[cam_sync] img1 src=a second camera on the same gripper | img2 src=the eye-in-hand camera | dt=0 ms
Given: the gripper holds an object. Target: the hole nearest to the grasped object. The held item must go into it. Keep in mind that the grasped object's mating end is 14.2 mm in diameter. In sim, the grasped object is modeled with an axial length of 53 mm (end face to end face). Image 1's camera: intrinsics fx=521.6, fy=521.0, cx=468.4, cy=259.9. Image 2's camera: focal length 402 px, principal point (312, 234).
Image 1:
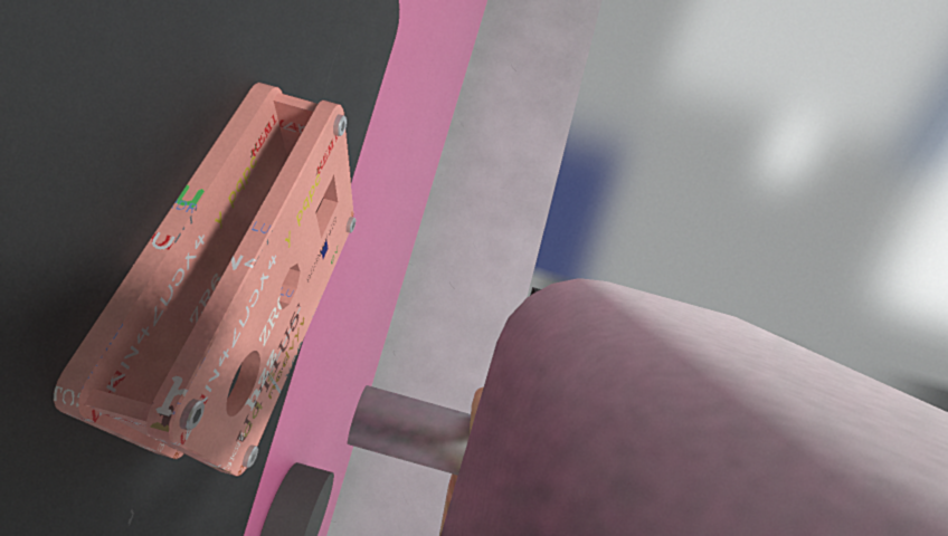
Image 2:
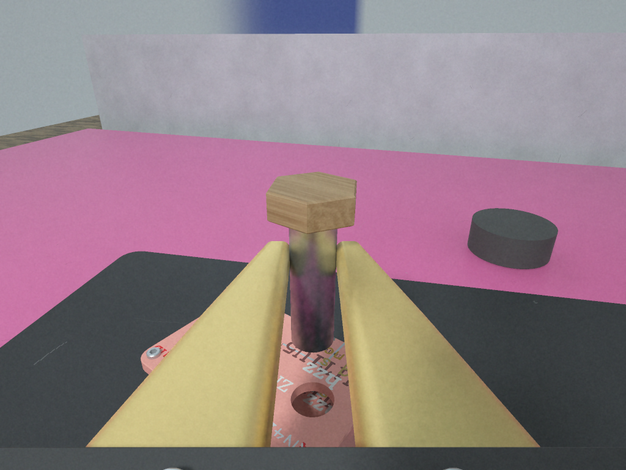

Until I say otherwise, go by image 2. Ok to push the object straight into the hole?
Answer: Yes. It's lined up and straight, so guide it straight in.

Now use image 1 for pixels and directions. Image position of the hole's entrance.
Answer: (244, 383)

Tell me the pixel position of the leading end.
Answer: (357, 414)

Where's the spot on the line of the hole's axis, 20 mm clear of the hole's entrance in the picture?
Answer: (324, 405)

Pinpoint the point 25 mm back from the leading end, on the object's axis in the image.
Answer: (458, 442)

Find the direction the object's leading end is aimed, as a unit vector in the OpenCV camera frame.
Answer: [-0.96, -0.27, 0.00]

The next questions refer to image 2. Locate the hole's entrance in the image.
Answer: (312, 398)

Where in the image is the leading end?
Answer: (312, 337)

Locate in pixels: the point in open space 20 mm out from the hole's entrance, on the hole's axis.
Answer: (312, 356)

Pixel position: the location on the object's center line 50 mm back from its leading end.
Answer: (313, 197)

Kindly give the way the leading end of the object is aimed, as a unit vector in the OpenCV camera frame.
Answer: [-0.01, 0.90, 0.43]

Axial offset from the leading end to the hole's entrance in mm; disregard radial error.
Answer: 28.1 mm

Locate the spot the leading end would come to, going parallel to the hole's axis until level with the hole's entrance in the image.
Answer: (312, 398)

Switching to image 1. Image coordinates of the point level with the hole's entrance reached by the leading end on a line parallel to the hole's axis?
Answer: (244, 382)
